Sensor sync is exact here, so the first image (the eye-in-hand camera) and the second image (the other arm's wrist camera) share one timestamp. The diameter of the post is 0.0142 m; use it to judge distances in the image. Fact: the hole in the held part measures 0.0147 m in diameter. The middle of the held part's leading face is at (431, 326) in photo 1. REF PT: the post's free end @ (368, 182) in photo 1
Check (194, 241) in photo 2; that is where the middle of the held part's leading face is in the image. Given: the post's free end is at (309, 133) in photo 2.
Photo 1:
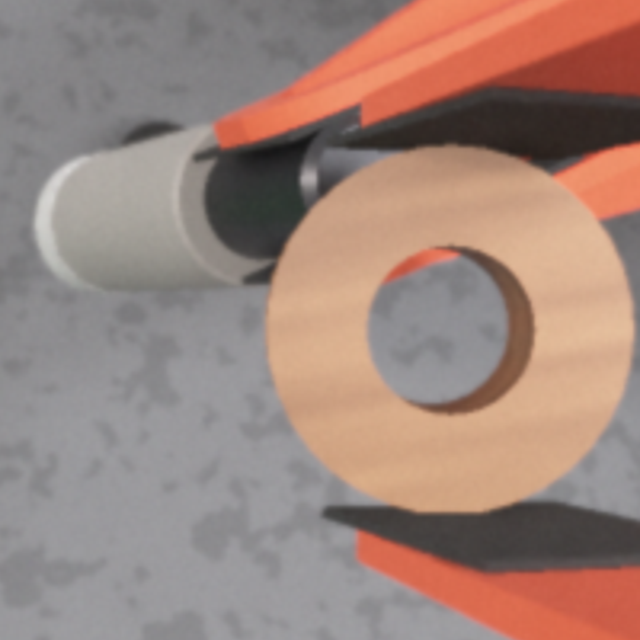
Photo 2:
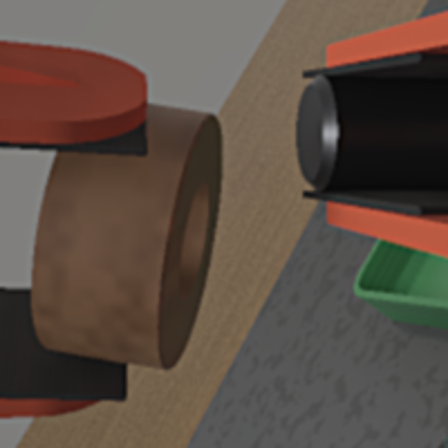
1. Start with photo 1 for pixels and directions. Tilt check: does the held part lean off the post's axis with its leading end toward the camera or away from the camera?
Away
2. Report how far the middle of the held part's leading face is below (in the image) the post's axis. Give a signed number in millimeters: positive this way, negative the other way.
+14.6
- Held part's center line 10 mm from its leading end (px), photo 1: (444, 329)
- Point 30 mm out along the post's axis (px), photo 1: (530, 156)
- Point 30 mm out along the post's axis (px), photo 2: (57, 129)
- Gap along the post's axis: 12.8 mm
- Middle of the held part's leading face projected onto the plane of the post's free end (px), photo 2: (294, 239)
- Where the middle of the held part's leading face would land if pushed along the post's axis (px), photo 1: (369, 325)
